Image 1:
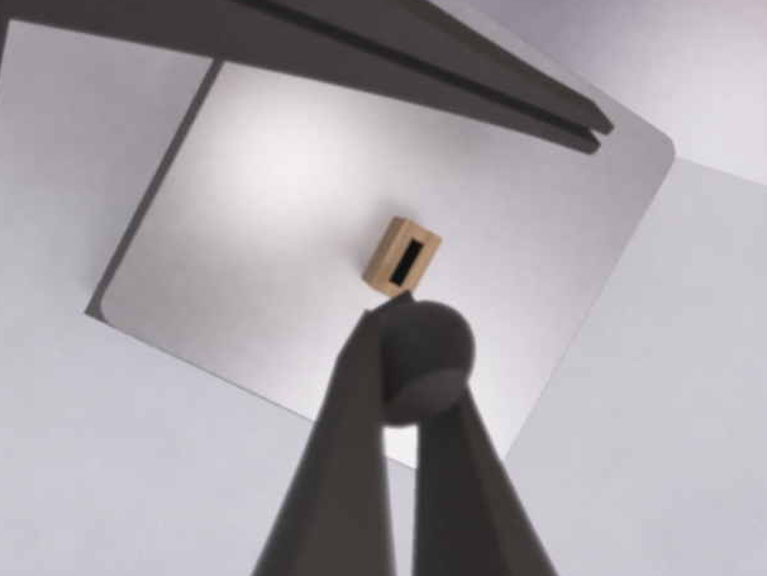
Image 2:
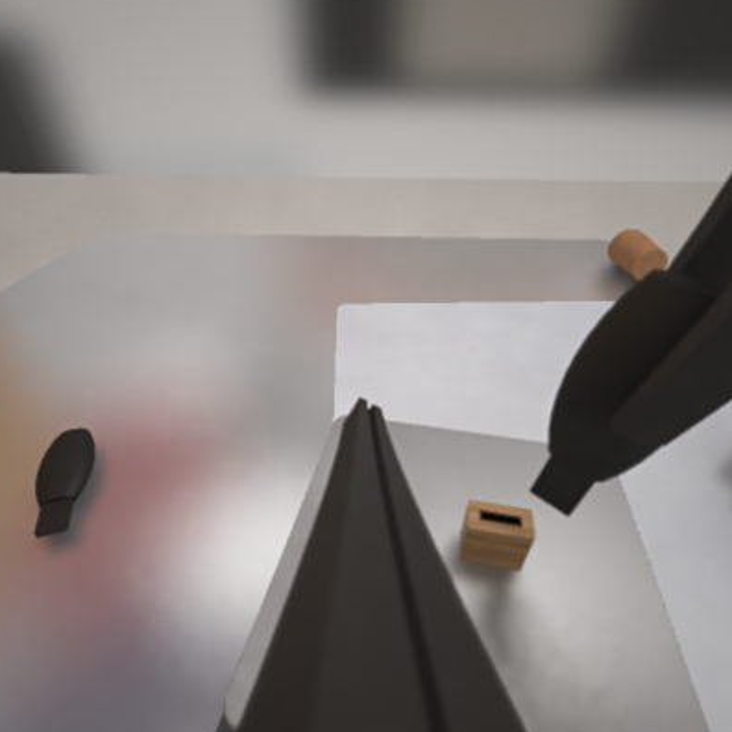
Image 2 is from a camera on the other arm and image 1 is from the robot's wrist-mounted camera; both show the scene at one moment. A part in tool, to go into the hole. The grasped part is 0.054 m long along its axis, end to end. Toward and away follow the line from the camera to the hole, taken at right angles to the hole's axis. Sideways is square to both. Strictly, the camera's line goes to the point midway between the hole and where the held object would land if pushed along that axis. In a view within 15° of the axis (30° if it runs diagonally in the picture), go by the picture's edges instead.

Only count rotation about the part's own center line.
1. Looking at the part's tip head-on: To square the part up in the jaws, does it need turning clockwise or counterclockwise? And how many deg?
clockwise, 31 degrees
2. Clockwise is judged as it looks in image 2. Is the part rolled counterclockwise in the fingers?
no
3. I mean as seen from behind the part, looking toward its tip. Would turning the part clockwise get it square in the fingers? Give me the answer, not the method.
no
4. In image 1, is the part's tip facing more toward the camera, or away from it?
away
